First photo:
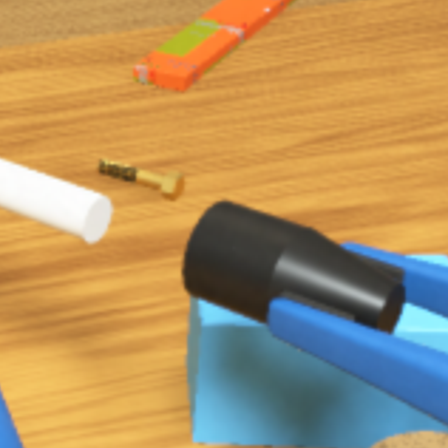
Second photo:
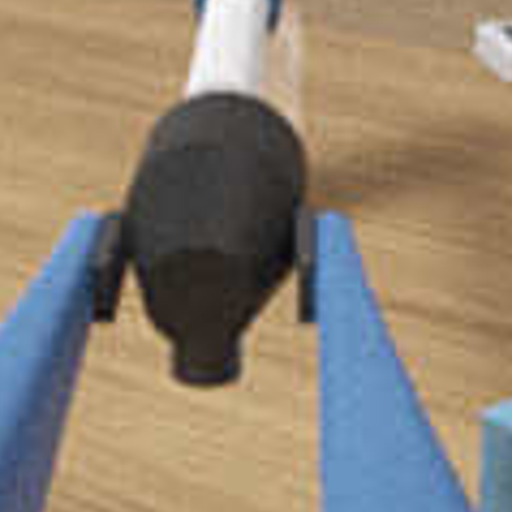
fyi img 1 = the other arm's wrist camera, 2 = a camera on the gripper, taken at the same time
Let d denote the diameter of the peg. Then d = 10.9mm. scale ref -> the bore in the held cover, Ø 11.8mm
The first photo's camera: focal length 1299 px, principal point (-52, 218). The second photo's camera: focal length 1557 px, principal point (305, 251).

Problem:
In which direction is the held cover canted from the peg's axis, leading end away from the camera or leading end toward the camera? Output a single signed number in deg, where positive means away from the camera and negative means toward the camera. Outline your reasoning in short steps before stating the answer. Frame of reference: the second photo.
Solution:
Leading end at (224, 170)
30 mm back along its center line: (207, 261)
If it were straight, that would be at (212, 264)
The difference has a component of 3.1 px toward the camera
At about 8.25 px/mm, that's 3.1 / 8.25 = 0.4 mm
Its tail end leans asin(0.4 / 30) = 1° that way, so its leading end points away from the camera
=> +1

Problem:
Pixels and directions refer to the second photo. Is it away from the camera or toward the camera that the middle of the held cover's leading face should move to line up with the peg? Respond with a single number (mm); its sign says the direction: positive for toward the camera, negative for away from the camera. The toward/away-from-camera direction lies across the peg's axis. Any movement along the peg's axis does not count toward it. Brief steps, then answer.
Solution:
The second photo: leading end at (224, 170), peg at (221, 114)
The first photo: leading end at (210, 248), peg at (97, 219)
Let g be the gap along the axis, d the offset away from the second photo's camera, and s the offset to the right in the second photo
s ≈ 1.6 mm
In the second photo it looks 7.0 mm out along the axis: 0.32 g + 0.95 d - 0.01 s = 7.0
In the first photo it looks 24.3 mm out along the axis: 0.86 g + 0.21 d + 0.45 s = 24.3
Solving: g = 27.9 mm, d = -2.0 mm
=> -2.0
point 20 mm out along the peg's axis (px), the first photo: (173, 247)
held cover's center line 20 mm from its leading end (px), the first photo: (295, 279)
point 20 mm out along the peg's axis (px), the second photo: (213, 162)
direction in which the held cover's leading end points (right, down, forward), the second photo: [0.02, -0.38, 0.92]
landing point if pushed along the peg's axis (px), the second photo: (234, 104)
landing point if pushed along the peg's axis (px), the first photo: (102, 209)
